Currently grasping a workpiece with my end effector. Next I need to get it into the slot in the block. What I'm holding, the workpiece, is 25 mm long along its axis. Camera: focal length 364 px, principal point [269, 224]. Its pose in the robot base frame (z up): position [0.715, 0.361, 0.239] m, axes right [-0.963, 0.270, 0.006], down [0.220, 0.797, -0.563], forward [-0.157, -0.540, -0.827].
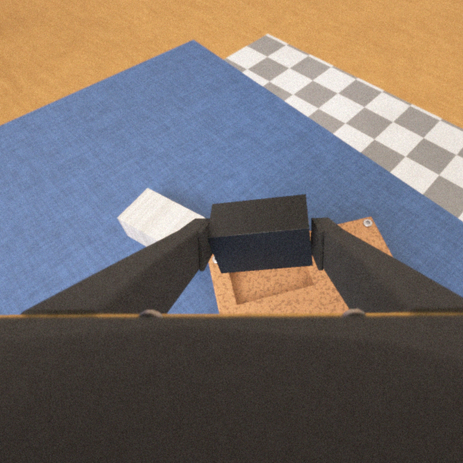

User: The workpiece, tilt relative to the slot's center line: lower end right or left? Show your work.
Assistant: Lower end at [266, 252]
20 mm back along its center line: [259, 223]
If it were straight, that would be at [266, 229]
The difference has a component of 7.2 px left
At about 2.31 px/mm, that's 7.2 / 2.31 = 3.1 mm
Its top leans asin(3.1 / 20) = 9° that way, so its lower end points right
Answer: Right
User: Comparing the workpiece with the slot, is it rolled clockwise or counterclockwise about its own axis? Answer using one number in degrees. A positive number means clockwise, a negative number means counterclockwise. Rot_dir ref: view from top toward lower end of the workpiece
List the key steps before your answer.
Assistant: Across its lower end, its midline runs from [223, 256] to [311, 248]
Matched to the slot, that would run from [223, 265] to [308, 239]
So it's rolled about 15° clockwise
Answer: 15
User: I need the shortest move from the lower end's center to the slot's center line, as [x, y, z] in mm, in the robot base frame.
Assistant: [-4.5, -8.1, 0.0]
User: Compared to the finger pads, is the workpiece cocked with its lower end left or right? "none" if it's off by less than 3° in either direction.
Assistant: Right
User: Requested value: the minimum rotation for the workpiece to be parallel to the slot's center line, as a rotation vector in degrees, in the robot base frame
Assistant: [-11, -6, 0]
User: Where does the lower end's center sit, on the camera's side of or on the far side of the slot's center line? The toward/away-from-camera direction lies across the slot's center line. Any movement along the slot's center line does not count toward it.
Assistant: Camera's side
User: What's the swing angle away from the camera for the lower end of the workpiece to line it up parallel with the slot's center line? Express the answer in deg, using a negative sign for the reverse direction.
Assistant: 9
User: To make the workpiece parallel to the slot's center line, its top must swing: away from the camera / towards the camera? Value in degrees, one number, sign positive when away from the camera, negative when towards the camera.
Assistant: -9
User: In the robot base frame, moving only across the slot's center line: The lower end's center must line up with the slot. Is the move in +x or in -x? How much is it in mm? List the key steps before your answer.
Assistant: Move right ≈ 2.1 mm, along [-0.96, 0.28, 0.00]
Move away from the camera ≈ 9.1 mm, along [-0.28, -0.96, 0.00]
x: 2.1 × -0.96 + 9.1 × -0.28 = -4.6 mm
Answer: -x, 4.6 mm
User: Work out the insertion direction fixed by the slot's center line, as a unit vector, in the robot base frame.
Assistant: [0.00, 0.00, -1.00]
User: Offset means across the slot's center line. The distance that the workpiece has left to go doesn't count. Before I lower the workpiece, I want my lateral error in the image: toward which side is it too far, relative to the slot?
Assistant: The left.
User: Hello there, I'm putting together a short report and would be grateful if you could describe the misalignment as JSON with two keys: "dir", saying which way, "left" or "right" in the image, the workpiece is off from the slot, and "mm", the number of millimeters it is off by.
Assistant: {"dir": "left", "mm": 2.1}
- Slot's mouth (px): [270, 276]
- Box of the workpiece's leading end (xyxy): [221, 232, 312, 273]
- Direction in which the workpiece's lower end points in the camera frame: [0.15, 0.68, 0.72]
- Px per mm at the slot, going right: 1.7
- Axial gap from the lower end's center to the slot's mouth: 43.9 mm
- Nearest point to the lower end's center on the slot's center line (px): [271, 236]
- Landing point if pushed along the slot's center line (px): [266, 290]
